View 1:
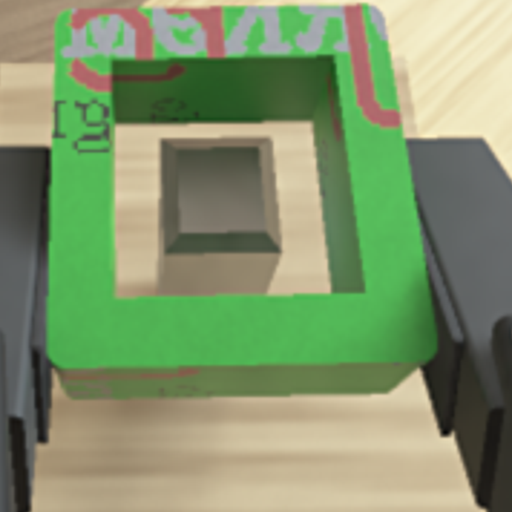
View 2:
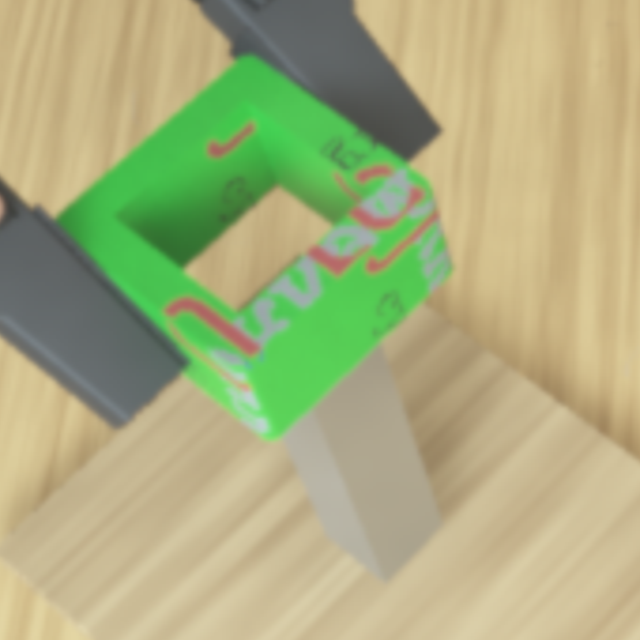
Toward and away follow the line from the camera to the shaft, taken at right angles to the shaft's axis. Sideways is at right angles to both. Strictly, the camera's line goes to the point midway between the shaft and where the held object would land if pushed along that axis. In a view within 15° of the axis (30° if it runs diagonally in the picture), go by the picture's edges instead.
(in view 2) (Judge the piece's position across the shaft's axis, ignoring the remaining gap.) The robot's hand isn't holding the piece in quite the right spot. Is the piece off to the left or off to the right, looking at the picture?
It's off to the left.
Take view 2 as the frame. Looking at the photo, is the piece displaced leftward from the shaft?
Yes
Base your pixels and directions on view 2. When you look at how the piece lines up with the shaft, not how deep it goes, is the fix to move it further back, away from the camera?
No
